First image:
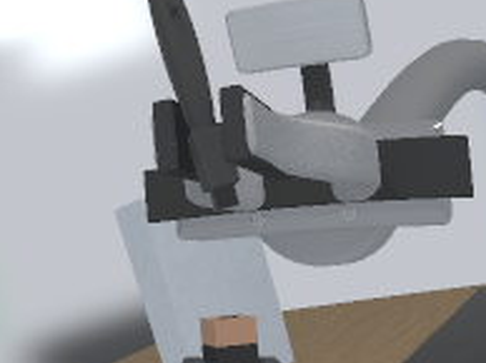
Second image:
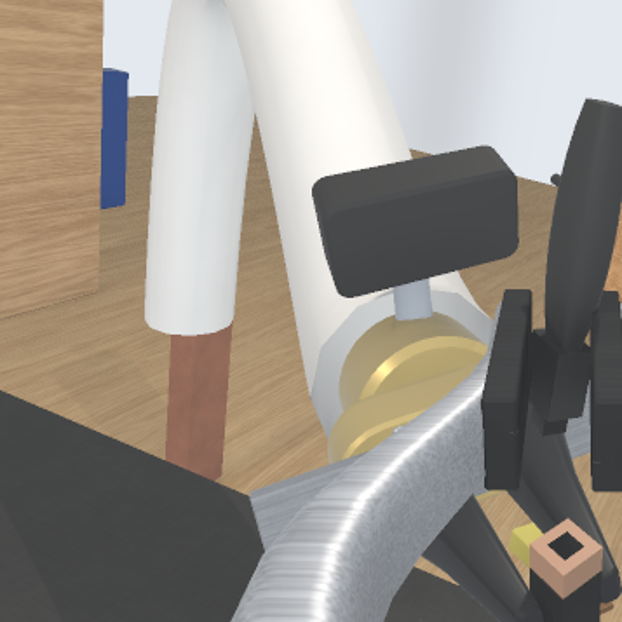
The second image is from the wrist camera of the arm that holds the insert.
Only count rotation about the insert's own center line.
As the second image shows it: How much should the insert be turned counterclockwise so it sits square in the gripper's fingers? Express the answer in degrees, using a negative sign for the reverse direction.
-30
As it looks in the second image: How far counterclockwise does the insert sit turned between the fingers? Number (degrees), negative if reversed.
30
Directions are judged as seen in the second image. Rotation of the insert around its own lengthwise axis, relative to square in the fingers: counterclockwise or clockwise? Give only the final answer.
Counterclockwise
